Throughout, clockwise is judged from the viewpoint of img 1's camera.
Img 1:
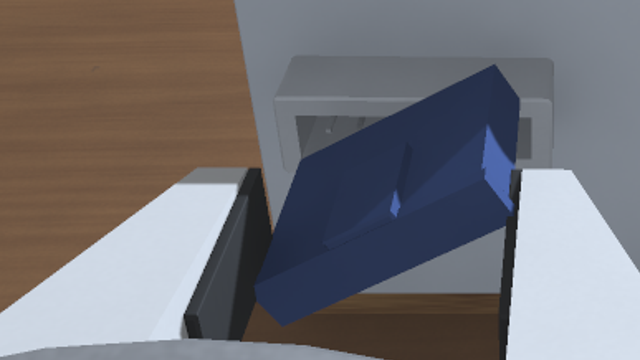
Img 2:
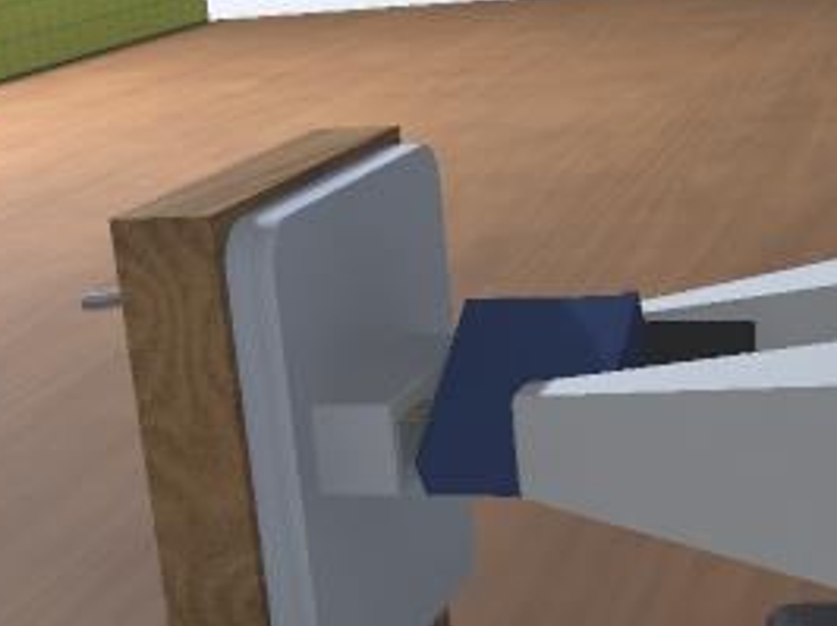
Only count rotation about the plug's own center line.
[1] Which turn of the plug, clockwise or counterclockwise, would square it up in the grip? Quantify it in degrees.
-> 30 degrees clockwise
